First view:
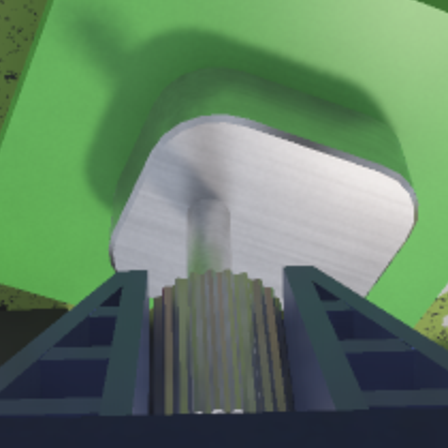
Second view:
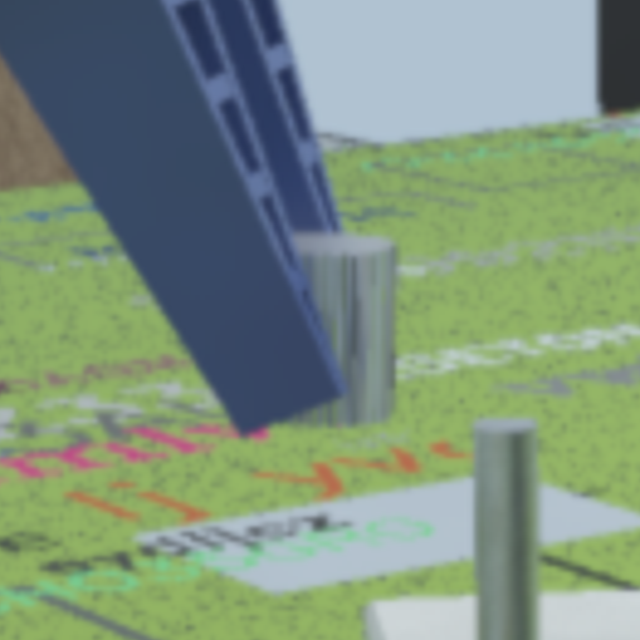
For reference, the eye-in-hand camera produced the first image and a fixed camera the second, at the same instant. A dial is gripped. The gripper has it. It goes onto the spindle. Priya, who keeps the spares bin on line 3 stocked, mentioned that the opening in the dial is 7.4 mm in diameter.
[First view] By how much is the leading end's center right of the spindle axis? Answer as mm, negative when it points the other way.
0.7

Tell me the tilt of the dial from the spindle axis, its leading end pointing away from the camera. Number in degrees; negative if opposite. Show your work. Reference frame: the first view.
Leading end at (216, 316)
10 mm back along its center line: (220, 386)
If it were straight, that would be at (217, 384)
The difference has a component of 2.3 px farther from the camera
At about 6.21 px/mm, that's 2.3 / 6.21 = 0.4 mm
Its back end leans asin(0.4 / 10) = 2° that way, so its leading end points closer to the camera
Final answer: -2

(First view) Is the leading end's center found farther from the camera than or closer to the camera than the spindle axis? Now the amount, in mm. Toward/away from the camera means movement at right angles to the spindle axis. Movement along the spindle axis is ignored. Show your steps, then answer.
The first view: leading end at (216, 316), spindle at (213, 424)
The second view: leading end at (323, 413), spindle at (505, 424)
Let g be the gap along the axis, d the offset away from the first view's camera, and s the offset to the right in the first view
s ≈ 0.7 mm
In the first view it looks -12.0 mm out along the axis: 0.79 g + 0.62 d = -12.0
In the second view it looks -19.9 mm across the axis (right is positive): 0.99 d + 0.15 s = -19.9
Solving: g = 0.7 mm, d = -20.2 mm
Final answer: 20.2 mm closer
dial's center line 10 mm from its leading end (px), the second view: (325, 323)
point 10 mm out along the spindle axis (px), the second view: (504, 333)
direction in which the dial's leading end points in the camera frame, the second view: [0.00, 0.98, 0.22]
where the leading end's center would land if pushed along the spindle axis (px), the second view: (323, 419)
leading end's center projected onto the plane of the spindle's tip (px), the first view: (215, 312)

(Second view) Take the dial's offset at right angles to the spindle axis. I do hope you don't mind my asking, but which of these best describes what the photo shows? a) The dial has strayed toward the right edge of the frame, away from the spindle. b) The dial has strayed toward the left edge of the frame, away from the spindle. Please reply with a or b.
b
